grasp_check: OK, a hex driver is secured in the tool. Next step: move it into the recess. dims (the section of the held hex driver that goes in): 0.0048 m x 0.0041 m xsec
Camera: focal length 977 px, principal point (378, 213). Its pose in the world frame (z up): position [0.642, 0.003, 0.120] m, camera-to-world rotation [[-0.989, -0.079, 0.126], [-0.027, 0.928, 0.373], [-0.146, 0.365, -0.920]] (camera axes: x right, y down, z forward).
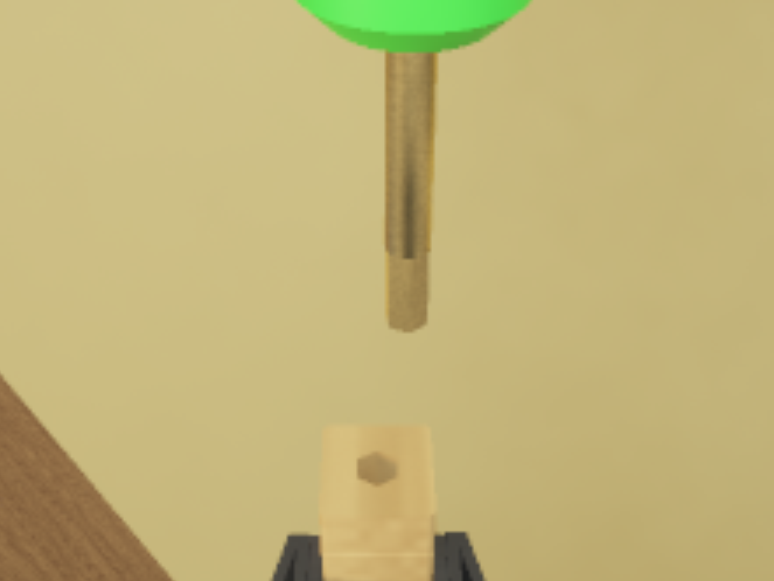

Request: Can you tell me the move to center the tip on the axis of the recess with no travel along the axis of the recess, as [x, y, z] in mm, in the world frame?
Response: [2.9, 0.6, 2.7]
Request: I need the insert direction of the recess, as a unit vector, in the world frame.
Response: [0.00, 0.98, -0.21]
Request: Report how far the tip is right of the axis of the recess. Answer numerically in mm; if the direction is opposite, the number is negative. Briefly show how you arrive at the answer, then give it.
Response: Tip at (406, 320), recess at (377, 468)
Gap along the axis ≈ 20.5 mm
Pushed straight in, it lands at (404, 453)
Its miss has a component of 27.0 px right
Scale that way ≈ 8.45 px/mm
Offset = 27.0 / 8.45 = 3.2 mm
Answer: +3.2
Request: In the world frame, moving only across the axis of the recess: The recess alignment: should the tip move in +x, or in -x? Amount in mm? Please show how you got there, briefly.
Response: Move right ≈ -3.2 mm, along [-0.99, -0.03, -0.13]
Move away from the camera ≈ -2.3 mm, along [0.13, -0.21, -0.97]
x: -3.2 × -0.99 + -2.3 × 0.13 = 2.9 mm
Answer: 2.9 mm +x
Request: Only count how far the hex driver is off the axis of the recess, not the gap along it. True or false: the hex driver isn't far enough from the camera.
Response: False
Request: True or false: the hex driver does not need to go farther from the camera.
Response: True
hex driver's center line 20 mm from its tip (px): (409, 160)
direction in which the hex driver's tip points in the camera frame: [0.00, 0.83, 0.55]
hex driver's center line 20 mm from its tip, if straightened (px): (408, 160)
